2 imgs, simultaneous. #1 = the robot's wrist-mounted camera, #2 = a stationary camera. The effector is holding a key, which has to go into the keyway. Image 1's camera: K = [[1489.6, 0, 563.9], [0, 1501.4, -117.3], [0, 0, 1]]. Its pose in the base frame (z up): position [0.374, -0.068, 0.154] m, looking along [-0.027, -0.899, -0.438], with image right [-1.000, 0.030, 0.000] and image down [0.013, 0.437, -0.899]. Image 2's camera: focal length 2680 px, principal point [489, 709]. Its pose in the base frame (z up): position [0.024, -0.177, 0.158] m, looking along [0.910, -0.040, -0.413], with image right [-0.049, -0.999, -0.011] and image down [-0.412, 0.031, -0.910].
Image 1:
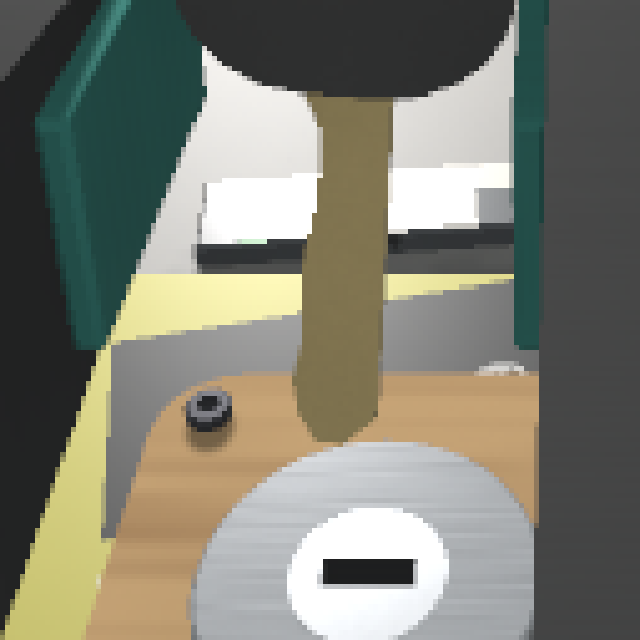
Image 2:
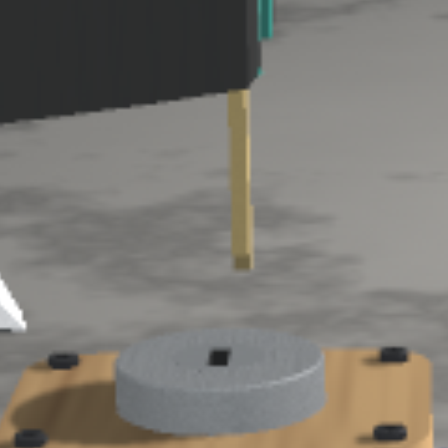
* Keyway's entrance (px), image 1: [368, 573]
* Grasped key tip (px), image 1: [332, 432]
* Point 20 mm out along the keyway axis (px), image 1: [353, 393]
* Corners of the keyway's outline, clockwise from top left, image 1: [323, 558], [417, 558], [414, 588], [318, 588]
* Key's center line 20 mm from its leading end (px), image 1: [338, 234]
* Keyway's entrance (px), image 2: [219, 357]
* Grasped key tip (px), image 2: [243, 267]
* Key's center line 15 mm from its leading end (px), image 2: [240, 163]
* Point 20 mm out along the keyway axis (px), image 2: [211, 216]
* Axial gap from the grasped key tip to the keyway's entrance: 12.0 mm
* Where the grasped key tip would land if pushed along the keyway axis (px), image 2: [247, 350]
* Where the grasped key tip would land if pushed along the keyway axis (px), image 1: [341, 535]
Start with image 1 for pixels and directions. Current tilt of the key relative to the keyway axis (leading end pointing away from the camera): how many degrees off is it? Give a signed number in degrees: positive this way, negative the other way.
-0.6
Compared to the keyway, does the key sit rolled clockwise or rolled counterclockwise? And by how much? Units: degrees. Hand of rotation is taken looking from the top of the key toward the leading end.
0.0°
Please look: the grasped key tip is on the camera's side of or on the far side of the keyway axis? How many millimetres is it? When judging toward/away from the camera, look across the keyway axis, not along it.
Far side, 4.2 mm
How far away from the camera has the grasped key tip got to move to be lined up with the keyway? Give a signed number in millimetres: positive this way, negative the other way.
-4.2
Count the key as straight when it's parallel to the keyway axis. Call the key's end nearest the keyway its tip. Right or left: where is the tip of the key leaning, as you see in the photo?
left
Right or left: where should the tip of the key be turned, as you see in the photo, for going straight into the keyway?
right
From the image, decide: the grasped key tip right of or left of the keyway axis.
Left
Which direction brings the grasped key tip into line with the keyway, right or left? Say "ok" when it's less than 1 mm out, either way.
Right
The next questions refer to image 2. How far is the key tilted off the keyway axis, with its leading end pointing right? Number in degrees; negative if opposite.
-1.2
